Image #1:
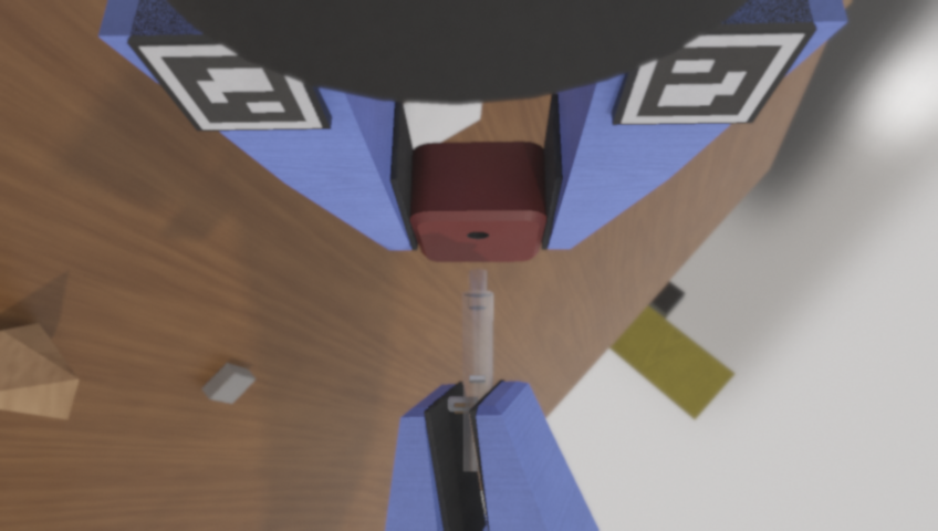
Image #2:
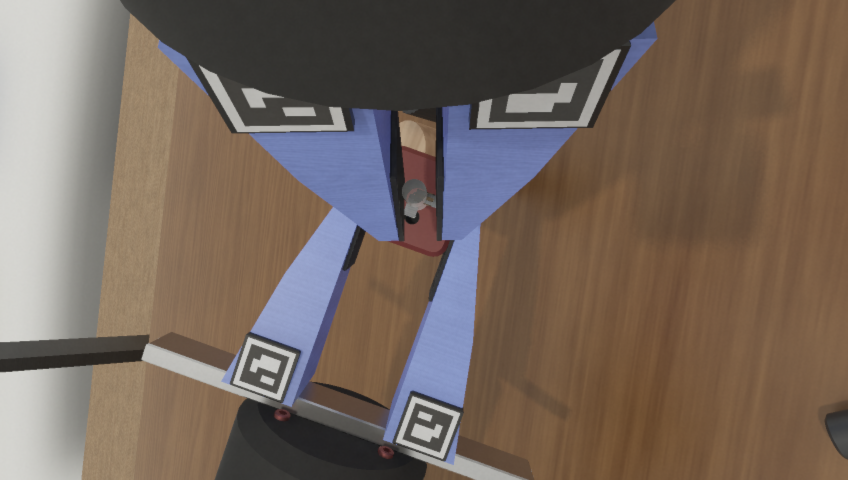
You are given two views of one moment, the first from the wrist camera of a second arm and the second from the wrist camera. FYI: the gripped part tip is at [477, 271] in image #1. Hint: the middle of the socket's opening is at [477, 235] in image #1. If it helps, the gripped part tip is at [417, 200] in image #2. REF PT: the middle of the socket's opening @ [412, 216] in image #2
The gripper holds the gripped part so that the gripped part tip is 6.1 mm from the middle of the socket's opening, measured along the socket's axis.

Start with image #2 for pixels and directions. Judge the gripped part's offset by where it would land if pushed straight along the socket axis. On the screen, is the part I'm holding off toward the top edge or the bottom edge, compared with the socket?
top
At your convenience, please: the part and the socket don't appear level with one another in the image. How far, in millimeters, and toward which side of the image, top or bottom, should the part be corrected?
Toward the bottom, 4.8 mm
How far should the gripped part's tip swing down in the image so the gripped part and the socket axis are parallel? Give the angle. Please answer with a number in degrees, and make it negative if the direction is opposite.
0
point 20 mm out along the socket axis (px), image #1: [477, 333]
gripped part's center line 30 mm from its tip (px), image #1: [477, 420]
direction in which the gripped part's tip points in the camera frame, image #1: [0.00, -0.96, 0.29]
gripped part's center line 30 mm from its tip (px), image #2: [415, 193]
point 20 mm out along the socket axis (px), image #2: [409, 215]
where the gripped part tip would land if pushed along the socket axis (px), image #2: [418, 201]
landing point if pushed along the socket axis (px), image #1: [477, 243]
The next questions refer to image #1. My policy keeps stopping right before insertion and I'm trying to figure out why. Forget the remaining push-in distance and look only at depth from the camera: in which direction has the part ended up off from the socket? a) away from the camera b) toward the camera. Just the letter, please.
a
